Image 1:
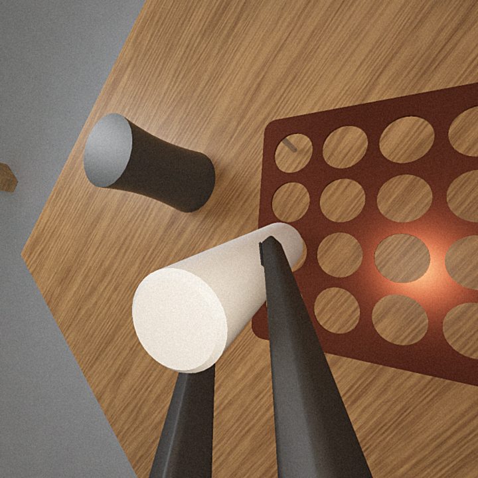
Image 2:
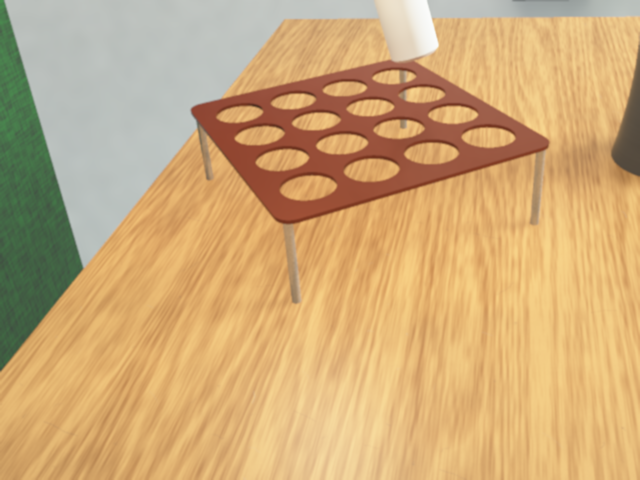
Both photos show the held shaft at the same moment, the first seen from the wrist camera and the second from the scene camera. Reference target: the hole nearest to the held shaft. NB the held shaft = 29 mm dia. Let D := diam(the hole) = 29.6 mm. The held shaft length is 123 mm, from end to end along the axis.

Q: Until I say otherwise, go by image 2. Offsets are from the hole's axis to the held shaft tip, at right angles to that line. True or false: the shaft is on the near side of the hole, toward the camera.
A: True
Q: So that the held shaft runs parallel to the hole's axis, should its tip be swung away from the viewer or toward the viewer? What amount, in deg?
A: 6.5° away
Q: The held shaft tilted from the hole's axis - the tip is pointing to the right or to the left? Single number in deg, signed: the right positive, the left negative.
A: 15.2
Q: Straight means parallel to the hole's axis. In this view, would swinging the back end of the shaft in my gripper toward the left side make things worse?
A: Yes
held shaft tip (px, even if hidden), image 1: (280, 245)
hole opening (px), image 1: (286, 251)
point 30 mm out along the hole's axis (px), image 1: (268, 249)
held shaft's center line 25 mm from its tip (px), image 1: (270, 252)
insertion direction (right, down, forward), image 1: [0.51, 0.08, 0.86]
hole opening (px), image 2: (421, 93)
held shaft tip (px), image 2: (415, 55)
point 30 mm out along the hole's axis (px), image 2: (421, 46)
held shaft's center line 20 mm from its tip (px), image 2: (406, 23)
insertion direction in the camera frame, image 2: [0.07, 0.84, 0.54]
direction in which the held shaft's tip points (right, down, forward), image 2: [0.32, 0.86, 0.40]
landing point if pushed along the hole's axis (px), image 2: (415, 96)
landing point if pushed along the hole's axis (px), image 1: (295, 247)
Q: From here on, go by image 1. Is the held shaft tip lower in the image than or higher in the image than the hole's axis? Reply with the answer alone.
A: higher
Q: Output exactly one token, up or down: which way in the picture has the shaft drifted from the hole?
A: up
